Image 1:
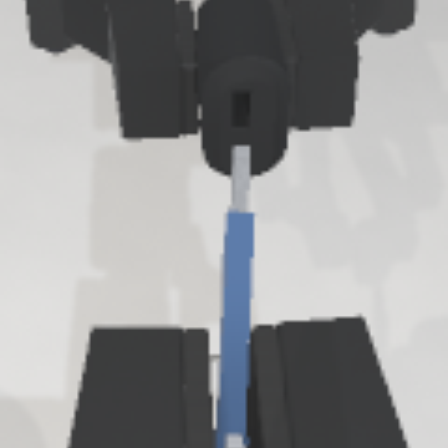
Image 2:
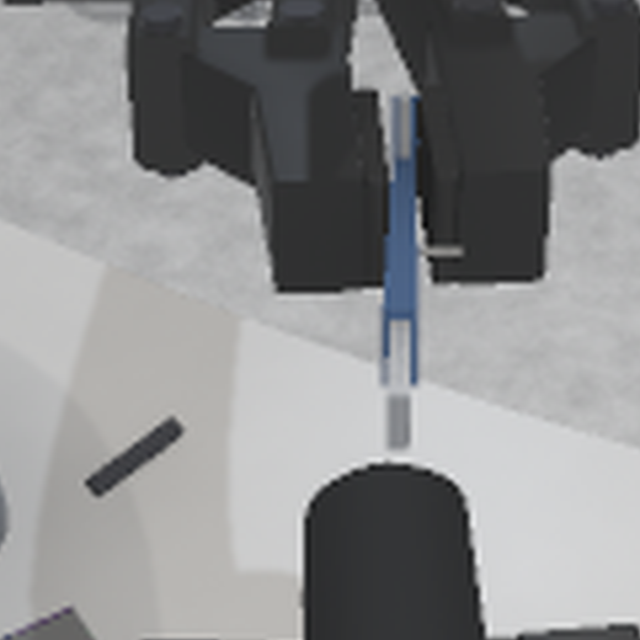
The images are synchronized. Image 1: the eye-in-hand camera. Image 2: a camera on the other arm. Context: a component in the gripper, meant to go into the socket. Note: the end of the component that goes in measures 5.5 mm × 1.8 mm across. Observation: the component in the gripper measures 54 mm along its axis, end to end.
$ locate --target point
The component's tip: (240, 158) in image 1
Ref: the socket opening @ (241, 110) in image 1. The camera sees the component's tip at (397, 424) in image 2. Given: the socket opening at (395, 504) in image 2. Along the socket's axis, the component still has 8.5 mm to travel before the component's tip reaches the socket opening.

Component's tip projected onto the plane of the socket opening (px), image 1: (234, 113)
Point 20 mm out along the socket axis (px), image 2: (377, 319)
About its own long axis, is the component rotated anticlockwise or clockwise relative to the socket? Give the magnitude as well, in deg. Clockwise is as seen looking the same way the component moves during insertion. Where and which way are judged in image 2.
2° clockwise
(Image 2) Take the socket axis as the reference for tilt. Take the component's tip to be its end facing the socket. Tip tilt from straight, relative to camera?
10° toward the camera.
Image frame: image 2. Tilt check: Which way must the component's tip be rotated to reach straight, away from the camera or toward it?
The tip must be rotated 10° away from the camera.
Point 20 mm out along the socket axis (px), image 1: (257, 223)
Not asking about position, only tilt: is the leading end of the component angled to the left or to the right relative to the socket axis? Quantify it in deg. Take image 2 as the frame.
5° left
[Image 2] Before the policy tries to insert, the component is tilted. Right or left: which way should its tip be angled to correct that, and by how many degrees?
Right, 5 degrees
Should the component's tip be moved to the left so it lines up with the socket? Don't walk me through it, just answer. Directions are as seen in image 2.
Yes
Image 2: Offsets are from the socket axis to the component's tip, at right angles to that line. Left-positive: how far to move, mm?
1 mm
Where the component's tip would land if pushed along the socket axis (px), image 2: (406, 508)
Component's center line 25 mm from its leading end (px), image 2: (402, 259)
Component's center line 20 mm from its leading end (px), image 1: (235, 303)
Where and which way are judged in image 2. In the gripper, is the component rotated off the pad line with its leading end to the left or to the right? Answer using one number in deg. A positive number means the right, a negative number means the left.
-5
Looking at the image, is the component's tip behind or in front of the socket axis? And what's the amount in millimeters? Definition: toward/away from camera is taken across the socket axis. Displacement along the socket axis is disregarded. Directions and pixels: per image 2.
1 mm behind
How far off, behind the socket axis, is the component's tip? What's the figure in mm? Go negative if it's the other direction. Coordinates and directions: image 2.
1
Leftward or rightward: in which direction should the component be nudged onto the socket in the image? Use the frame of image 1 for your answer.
Rightward
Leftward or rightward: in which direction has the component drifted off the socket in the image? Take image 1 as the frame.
Leftward
